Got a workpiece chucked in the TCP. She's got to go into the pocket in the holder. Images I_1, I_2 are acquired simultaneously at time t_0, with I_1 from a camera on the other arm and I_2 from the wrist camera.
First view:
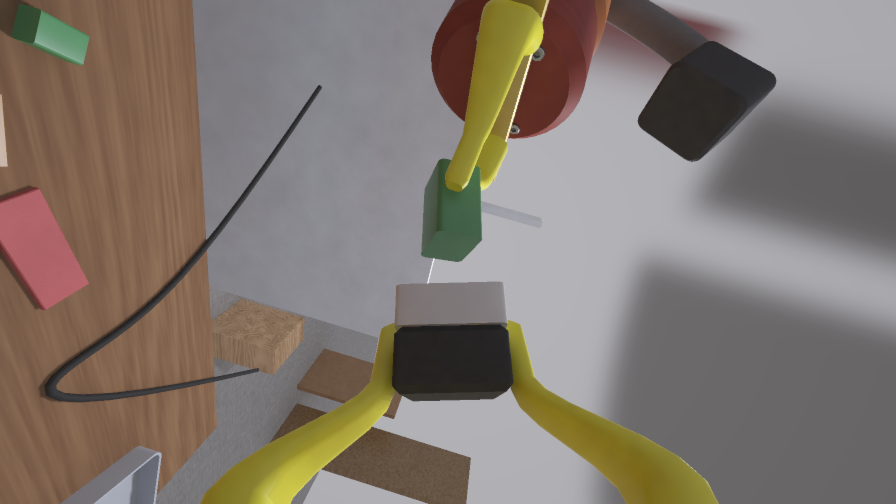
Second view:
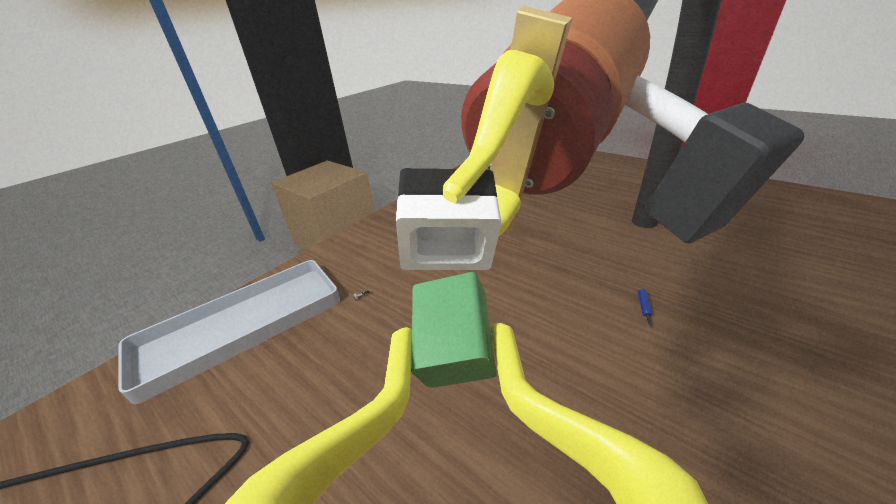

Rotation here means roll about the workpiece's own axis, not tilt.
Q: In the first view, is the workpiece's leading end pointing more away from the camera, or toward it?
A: toward

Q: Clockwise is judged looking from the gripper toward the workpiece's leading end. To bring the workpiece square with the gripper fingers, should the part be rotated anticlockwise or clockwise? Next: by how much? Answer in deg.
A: clockwise, 15.5 degrees

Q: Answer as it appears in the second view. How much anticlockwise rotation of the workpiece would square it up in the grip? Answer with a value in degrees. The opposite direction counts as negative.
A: -15.5

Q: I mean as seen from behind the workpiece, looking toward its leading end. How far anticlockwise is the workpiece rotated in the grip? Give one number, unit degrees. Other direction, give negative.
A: 15.5

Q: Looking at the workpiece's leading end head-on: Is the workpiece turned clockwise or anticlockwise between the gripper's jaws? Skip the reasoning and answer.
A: clockwise
